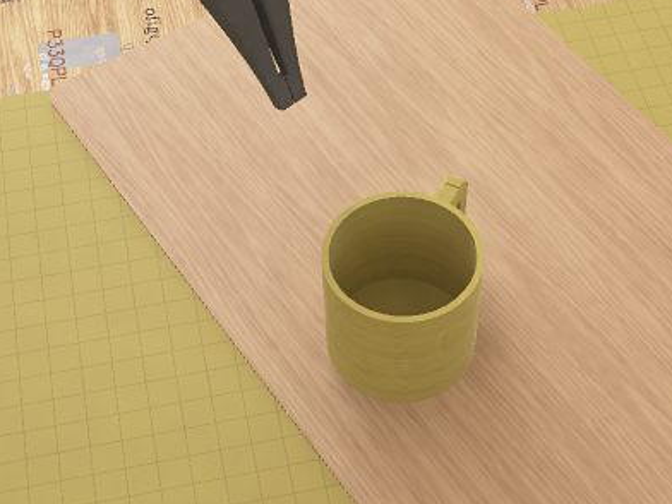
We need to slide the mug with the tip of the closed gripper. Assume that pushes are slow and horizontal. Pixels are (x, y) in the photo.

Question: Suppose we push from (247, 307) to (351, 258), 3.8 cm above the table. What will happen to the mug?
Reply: It slides, and turns clockwise by about 15° (seen from above).
